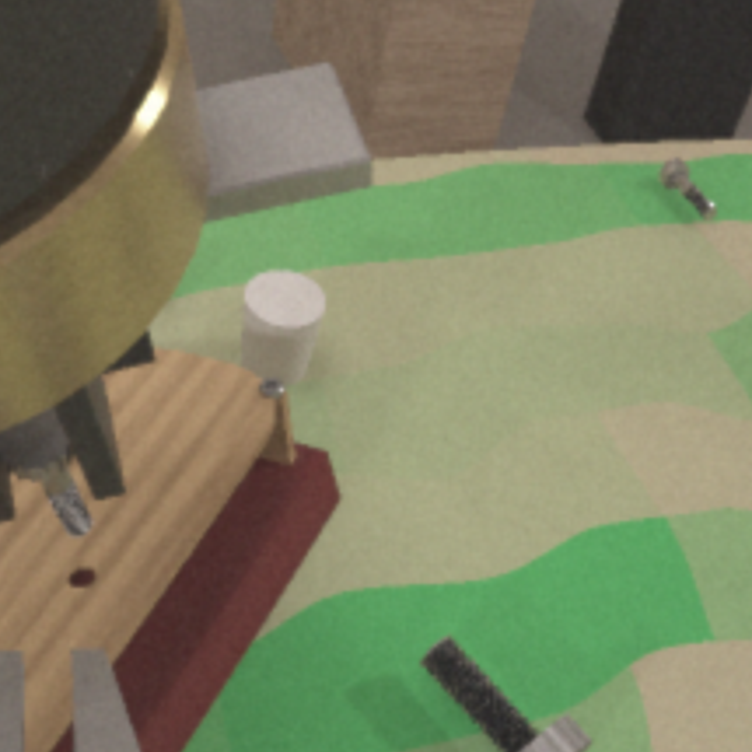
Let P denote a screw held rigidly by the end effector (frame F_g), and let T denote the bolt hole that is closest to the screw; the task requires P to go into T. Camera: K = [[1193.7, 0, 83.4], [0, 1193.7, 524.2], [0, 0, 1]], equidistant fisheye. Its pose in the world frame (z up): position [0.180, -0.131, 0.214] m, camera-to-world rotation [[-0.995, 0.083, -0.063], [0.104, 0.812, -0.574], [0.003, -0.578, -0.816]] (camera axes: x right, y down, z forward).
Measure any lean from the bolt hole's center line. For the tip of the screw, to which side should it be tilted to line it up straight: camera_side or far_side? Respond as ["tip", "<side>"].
["tip", "camera_side"]
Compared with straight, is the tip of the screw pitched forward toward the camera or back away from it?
The tip is pitched back away from the camera.
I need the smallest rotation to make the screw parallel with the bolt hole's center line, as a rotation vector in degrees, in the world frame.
[18, -1, -4]
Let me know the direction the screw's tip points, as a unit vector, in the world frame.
[-0.21, -0.17, -0.96]
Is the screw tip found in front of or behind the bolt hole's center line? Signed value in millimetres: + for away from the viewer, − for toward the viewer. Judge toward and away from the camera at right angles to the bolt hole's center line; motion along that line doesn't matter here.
1
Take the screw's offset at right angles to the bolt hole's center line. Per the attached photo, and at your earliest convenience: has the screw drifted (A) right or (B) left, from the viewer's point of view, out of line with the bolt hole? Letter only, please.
A
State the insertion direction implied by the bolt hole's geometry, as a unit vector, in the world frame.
[-0.20, 0.16, -0.97]
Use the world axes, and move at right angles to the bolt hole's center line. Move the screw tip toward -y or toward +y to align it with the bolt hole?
+y
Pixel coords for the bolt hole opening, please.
(80, 573)
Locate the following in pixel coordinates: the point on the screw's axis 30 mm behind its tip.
(44, 456)
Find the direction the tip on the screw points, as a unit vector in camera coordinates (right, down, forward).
[0.19, 0.40, 0.90]
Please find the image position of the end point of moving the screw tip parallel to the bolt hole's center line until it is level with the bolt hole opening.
(91, 565)
